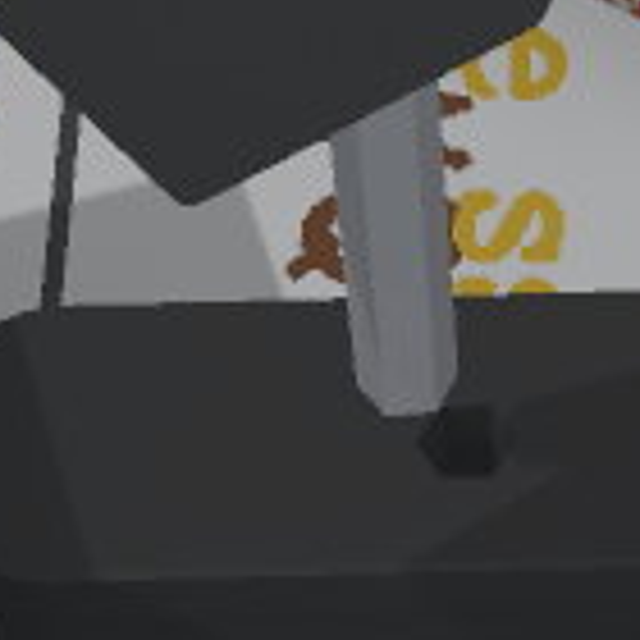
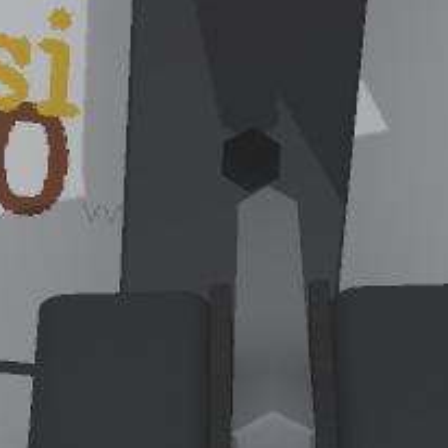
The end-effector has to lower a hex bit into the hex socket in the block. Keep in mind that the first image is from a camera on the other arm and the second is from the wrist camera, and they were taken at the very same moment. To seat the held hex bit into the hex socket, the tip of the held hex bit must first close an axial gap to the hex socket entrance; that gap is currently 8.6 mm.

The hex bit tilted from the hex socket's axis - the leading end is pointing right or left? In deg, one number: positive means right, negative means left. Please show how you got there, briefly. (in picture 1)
Leading end at (407, 382)
20 mm back along its center line: (388, 162)
If it were straight, that would be at (388, 162)
The difference has a component of 0.0 px right
At about 17.08 px/mm, that's 0.0 / 17.08 = 0.0 mm
Its back end leans asin(0.0 / 20) = 0° that way
Answer: 0
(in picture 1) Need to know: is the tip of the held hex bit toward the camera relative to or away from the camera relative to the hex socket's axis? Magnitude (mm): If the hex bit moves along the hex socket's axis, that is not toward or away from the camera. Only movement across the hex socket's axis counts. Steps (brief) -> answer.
Picture 1: leading end at (407, 382), hex socket at (465, 441)
Picture 2: leading end at (268, 217), hex socket at (251, 160)
Let g be the gap along the axis, d the offset away from picture 1's camera, and s the offset to the right in picture 1
s ≈ -3.5 mm
In picture 1 it looks 3.9 mm out along the axis: 0.61 g + 0.79 d + 0.01 s = 3.9
In picture 2 it looks 1.7 mm across the axis (right is positive): -1.0 d + 0.01 s = 1.7
Solving: g = 8.7 mm, d = -1.7 mm
Answer: Toward, 1.7 mm
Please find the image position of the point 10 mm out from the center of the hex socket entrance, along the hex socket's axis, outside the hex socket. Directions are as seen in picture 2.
(251, 186)
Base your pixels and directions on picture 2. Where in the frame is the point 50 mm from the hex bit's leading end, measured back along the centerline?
(272, 412)
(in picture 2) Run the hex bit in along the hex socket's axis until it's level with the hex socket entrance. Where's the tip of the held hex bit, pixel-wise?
(267, 193)
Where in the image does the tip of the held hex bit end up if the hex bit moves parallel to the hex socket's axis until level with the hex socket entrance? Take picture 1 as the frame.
(415, 465)
